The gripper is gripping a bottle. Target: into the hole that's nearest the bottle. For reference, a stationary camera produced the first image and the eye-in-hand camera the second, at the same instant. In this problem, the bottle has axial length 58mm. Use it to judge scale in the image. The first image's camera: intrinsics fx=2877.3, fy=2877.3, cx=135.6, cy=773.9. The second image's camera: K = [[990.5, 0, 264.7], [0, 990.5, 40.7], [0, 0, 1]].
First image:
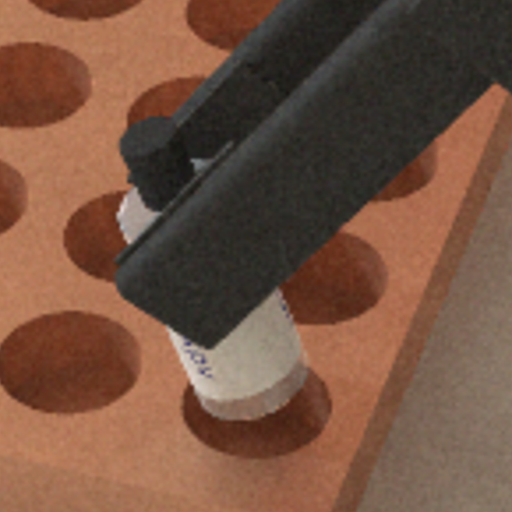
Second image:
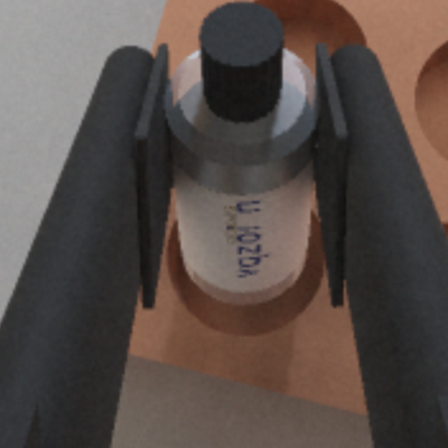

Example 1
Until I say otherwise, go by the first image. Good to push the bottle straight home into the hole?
Not yet. Swing the bottle's rear end 19° right and 3° toward the camera, pivoting on its bottom. Then guide it straight in.
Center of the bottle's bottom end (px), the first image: [257, 387]
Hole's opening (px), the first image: [256, 404]
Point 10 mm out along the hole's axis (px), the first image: [256, 364]
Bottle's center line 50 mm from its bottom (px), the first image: [162, 171]
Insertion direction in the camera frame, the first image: [0.03, 0.62, 0.78]
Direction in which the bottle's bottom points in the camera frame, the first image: [0.35, 0.63, 0.69]
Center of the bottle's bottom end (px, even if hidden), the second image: [244, 251]
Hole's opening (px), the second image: [246, 253]
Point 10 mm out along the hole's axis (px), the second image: [243, 245]
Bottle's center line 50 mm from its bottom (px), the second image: [242, 71]
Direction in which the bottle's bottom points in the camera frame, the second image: [-0.01, 0.63, 0.78]
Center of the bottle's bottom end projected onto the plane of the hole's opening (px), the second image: [245, 254]
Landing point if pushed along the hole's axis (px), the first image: [257, 405]
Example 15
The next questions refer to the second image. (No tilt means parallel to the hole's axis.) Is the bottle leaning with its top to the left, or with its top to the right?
Top to the right
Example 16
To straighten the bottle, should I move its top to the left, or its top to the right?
Top to the left
